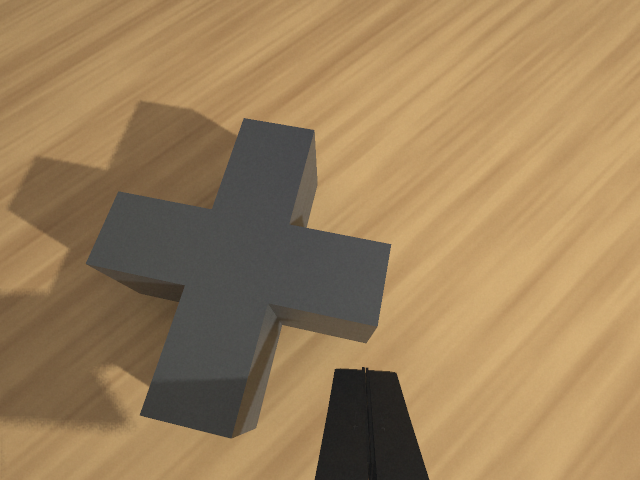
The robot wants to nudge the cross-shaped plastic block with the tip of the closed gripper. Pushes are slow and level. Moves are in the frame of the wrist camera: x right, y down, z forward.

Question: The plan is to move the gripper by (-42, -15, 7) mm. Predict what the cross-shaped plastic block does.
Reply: It slides, and turns clockwise by about 25° (seen from above).

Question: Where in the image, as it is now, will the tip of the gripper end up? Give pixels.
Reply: (204, 315)

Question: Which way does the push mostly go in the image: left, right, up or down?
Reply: left

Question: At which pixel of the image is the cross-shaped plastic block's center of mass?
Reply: (249, 272)
